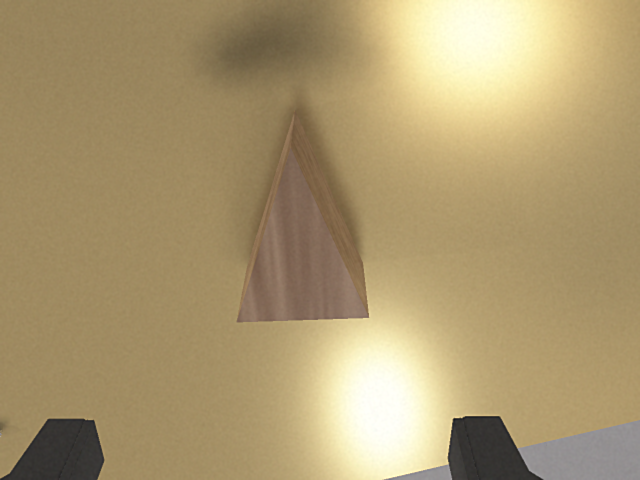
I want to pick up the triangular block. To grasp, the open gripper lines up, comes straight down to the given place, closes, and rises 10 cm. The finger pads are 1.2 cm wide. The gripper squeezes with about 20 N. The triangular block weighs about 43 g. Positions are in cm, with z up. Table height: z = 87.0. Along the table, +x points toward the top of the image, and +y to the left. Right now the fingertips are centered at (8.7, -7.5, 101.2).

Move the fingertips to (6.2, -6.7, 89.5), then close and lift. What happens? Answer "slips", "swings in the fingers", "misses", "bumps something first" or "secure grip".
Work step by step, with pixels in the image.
Open fingertips: (183, 248) and (367, 246)
Their height above the table: 2.5 cm
Way in: clear.
The fingers overlap it by 1.5 cm from their tips.
Width at the pads: 3.7 cm
Once gripped, the pads press on it about 20° from head-on.
Weight: about 43 g
Center of mass: (300, 241), 0.0 cm horizontally from the middle of where it's gripped
The pads can hold that.
Answer: secure grip
